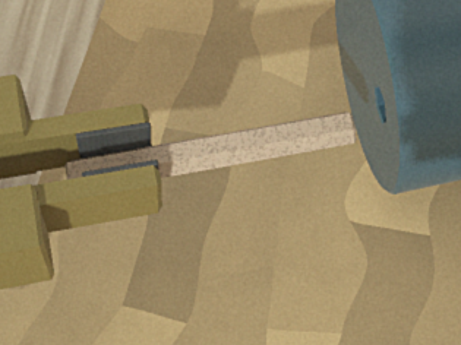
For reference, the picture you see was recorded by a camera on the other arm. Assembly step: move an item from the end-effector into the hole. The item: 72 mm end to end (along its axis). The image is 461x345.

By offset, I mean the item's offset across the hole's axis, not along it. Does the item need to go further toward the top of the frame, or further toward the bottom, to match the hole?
Further toward the top
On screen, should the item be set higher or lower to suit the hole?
higher
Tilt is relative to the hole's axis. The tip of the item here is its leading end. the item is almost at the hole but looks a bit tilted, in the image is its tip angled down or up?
its tip is angled down.
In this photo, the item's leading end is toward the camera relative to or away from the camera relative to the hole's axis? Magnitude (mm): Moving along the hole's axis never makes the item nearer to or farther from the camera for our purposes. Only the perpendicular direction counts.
toward, 2.3 mm
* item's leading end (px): (352, 126)
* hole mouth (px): (380, 104)
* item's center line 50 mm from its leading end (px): (157, 161)
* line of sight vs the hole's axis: 78 degrees
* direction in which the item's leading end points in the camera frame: [0.98, -0.18, 0.12]
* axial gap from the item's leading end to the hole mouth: 8.7 mm
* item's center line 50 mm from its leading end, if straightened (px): (158, 166)
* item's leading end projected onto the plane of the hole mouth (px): (385, 120)
